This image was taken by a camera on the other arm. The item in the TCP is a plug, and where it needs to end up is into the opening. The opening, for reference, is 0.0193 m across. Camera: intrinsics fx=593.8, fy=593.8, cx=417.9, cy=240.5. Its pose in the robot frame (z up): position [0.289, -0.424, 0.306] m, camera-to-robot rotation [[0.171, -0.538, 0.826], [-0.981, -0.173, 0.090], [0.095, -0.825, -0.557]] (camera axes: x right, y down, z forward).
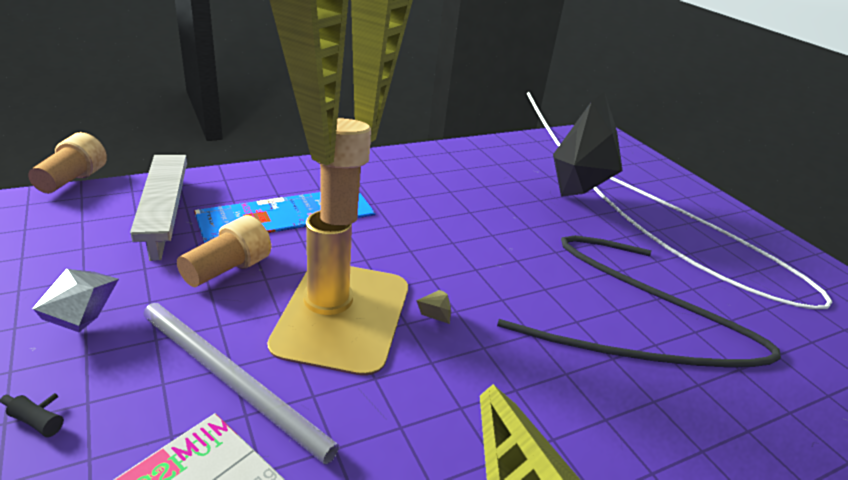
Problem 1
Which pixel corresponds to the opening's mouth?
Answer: [329, 220]

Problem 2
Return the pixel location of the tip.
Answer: [339, 218]

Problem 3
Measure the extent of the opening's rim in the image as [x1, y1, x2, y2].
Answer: [309, 210, 349, 231]

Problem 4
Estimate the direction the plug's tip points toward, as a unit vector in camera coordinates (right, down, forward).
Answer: [-0.08, 0.91, 0.41]

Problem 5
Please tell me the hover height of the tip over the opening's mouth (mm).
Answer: 1.6 mm

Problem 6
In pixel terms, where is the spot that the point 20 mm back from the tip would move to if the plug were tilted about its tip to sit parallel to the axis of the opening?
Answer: [340, 181]

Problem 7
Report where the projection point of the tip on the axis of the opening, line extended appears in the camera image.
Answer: [329, 217]

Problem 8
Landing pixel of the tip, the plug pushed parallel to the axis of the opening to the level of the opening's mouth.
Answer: [339, 220]

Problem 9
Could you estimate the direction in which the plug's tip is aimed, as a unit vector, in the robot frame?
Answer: [-0.16, -0.04, -0.99]

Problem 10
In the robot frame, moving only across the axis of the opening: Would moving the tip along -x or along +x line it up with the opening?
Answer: -x

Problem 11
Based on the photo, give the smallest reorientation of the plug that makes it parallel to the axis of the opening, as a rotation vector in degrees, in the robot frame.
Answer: [2, -9, 0]

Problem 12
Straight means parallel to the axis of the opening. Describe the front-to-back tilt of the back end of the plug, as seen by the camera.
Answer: Leaning away from the camera

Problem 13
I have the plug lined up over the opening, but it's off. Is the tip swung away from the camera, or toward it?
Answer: Toward the camera.
